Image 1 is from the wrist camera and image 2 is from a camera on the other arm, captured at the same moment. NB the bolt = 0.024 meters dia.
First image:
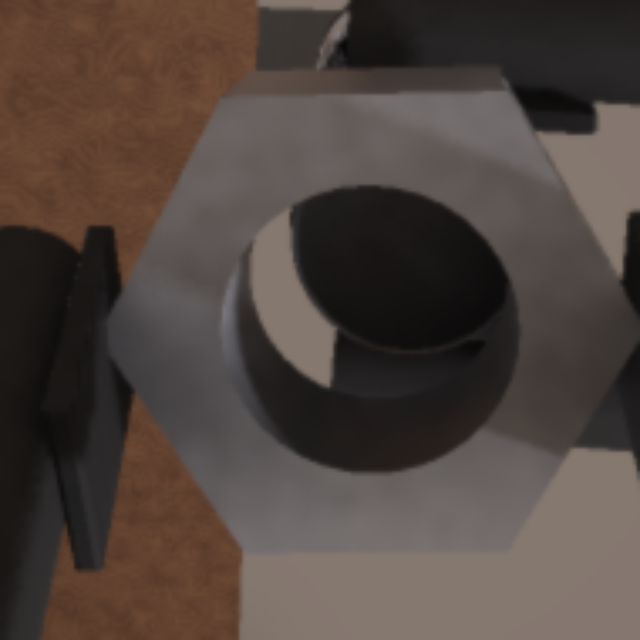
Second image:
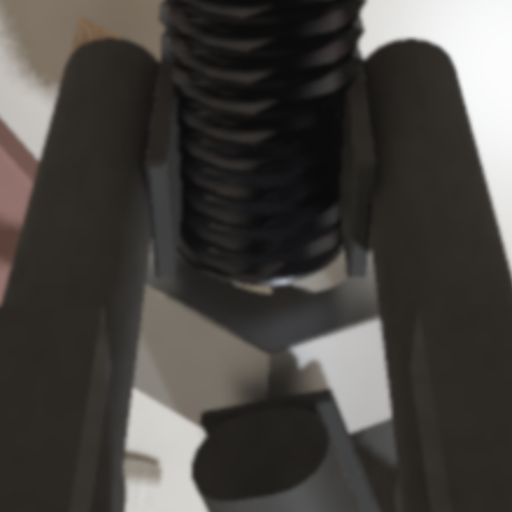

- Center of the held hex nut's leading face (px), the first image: [378, 275]
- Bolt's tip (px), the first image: [412, 241]
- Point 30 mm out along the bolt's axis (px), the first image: [422, 338]
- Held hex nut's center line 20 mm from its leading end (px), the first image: [370, 332]
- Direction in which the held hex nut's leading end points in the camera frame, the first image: [0.04, -0.29, 0.96]
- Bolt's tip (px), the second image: [260, 231]
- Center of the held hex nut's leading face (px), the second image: [281, 231]
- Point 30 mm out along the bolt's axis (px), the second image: [259, 394]
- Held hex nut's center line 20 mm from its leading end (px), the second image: [274, 337]
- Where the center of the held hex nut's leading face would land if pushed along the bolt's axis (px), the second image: [281, 217]
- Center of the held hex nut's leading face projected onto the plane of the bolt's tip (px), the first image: [378, 268]
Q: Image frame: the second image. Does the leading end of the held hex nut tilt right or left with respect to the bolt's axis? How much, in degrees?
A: Right, 2°
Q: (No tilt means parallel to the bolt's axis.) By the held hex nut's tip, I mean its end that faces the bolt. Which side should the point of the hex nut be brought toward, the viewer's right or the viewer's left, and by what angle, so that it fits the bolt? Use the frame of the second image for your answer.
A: The viewer's left, 2°
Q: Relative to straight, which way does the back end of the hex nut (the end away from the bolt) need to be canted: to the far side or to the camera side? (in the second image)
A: Camera side
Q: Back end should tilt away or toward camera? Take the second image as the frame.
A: toward
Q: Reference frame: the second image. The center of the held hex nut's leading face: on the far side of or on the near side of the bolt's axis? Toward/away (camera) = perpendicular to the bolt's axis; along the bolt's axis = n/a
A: Far side
